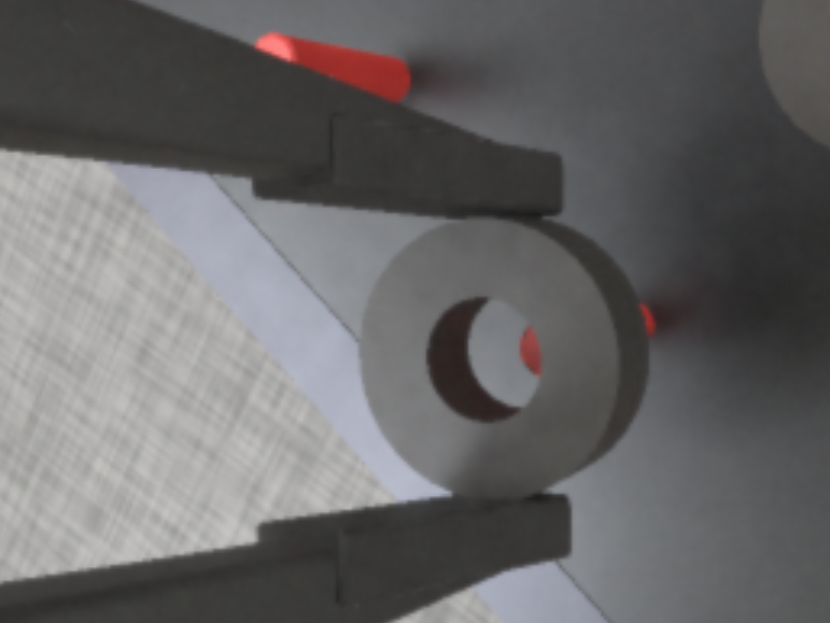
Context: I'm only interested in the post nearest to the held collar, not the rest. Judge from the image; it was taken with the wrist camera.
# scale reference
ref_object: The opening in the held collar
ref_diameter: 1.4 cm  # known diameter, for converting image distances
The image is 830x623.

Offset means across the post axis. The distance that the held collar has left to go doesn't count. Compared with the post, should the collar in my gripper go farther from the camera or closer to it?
It should go closer to the camera.
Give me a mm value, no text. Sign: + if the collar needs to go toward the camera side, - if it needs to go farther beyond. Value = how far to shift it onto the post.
3
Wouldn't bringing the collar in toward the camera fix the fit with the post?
Yes
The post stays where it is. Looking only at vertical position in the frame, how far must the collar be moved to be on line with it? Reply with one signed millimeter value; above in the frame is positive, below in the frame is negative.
-1 mm
